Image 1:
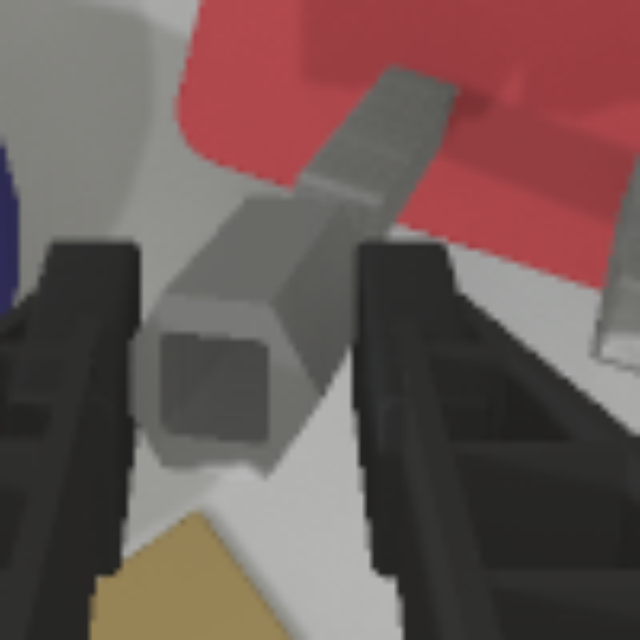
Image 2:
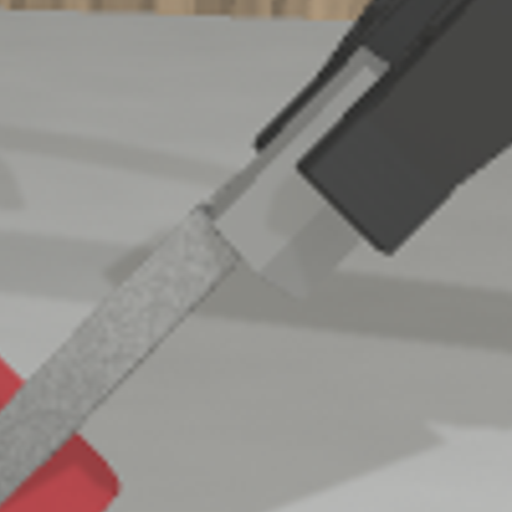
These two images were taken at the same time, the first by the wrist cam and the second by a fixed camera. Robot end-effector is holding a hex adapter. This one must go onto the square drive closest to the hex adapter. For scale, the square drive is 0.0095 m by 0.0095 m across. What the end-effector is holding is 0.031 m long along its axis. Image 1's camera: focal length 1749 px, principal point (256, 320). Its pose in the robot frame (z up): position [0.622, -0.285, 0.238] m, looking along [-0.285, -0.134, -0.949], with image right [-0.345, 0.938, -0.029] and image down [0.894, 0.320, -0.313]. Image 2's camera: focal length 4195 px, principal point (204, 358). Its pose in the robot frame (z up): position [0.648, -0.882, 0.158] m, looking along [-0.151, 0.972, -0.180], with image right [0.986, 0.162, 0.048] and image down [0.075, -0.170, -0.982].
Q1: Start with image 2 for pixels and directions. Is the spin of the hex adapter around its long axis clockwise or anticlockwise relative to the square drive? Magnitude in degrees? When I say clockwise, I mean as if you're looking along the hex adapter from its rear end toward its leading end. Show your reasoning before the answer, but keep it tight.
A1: Across its leading end, its midline runs from (210, 215) to (298, 292)
Matched to the square drive, that would run from (211, 212) to (297, 295)
So it's rolled about 14° anticlockwise
So: 14 deg anticlockwise
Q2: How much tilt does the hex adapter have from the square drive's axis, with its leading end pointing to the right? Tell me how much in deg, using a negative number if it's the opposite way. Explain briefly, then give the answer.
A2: Leading end at (254, 254)
10 mm back along its center line: (303, 203)
If it were straight, that would be at (303, 203)
The difference has a component of 0.0 px to the left
At about 7.17 px/mm, that's 0.0 / 7.17 = 0.0 mm
Its rear end leans asin(0.0 / 10) = 0° that way
So: 0
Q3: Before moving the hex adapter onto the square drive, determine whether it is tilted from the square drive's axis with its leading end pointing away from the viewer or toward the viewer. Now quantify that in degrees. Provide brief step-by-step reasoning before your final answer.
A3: If it were straight, the hex adapter would be seen about 78° from end-on
It's seen about 78° from end-on
Its rear end leans 78 - 78 = 0°
So: 0 deg
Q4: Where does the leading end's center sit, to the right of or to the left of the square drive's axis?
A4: right
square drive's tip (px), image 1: (329, 229)
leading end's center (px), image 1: (294, 274)
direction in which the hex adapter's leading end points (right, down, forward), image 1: [0.25, -0.34, 0.91]
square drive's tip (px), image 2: (224, 225)
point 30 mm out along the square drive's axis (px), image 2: (371, 73)
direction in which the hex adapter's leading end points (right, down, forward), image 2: [-0.68, 0.70, 0.24]
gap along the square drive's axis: 0.5 mm
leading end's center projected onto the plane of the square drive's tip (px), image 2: (252, 256)
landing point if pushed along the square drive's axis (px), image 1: (295, 272)
